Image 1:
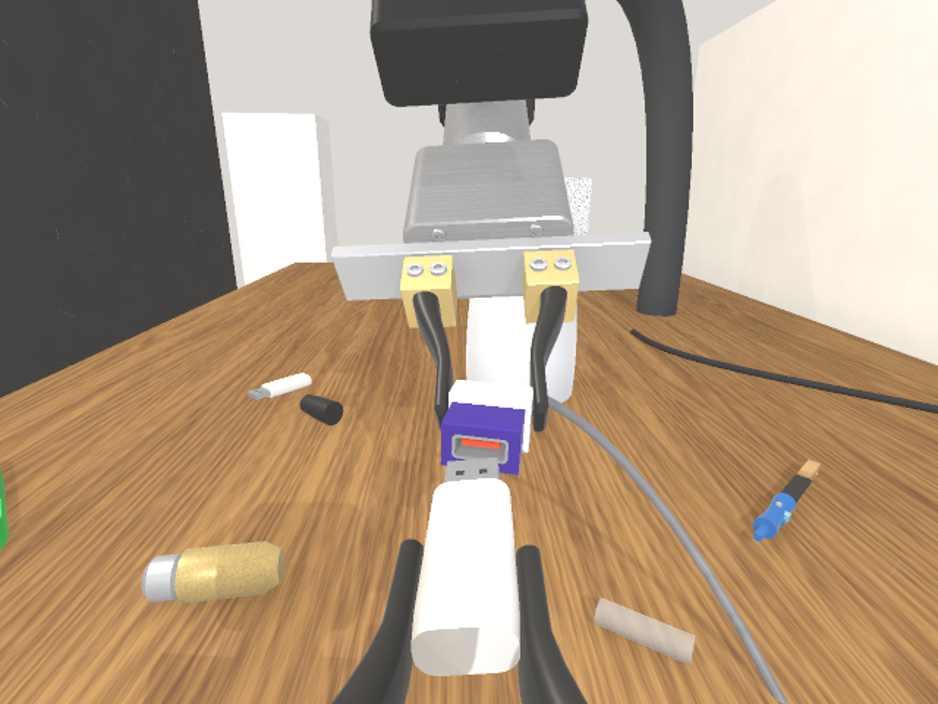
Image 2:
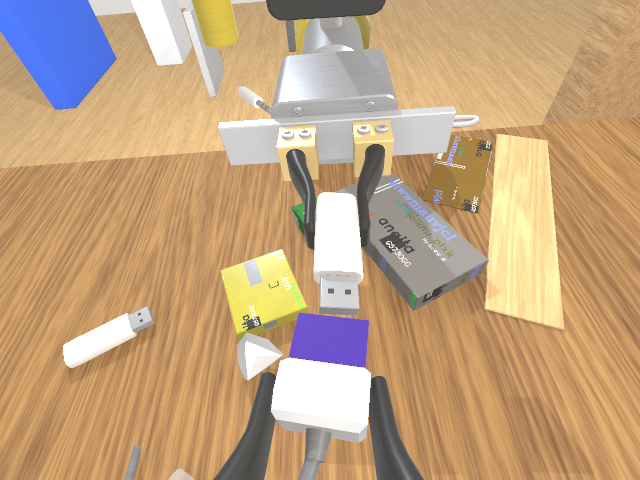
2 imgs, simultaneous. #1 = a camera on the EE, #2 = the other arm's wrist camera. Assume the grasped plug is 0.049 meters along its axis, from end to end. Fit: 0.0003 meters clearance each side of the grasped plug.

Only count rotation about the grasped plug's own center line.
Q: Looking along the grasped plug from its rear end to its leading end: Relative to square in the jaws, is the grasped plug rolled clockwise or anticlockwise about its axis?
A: anticlockwise
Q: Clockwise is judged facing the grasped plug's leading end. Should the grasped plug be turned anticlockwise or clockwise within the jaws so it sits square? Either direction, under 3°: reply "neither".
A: anticlockwise
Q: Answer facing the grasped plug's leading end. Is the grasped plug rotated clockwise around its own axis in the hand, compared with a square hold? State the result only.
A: yes
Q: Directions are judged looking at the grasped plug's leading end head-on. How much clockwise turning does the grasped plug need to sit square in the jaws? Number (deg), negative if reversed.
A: -9
